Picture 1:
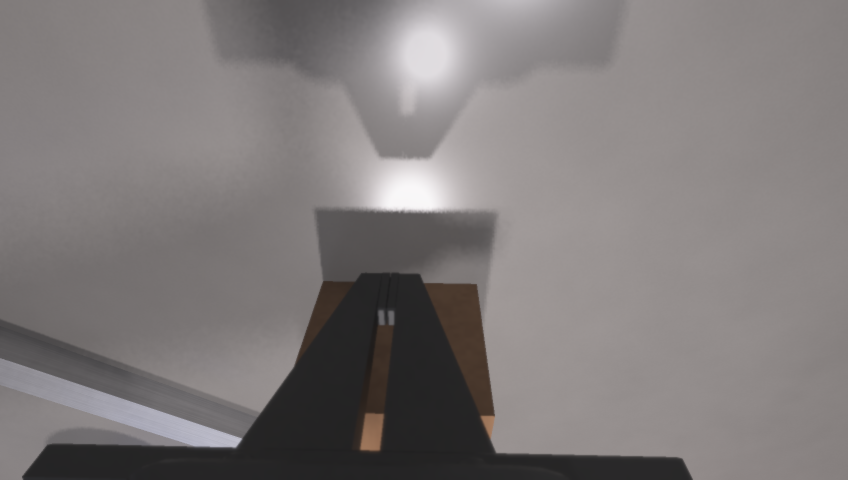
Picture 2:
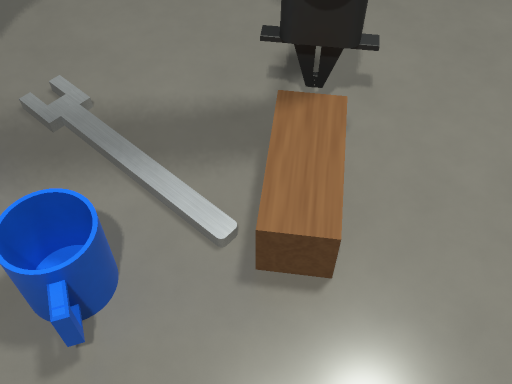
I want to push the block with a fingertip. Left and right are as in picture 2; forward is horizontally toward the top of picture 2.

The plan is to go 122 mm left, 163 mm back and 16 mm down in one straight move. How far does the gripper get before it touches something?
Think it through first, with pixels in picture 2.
Path of the gripper's tip: (314, 85) to (173, 237)
Height above the table: 37 mm to 21 mm
After 34 mm, a finger hits the block at (311, 93).
Answer: About 34 mm
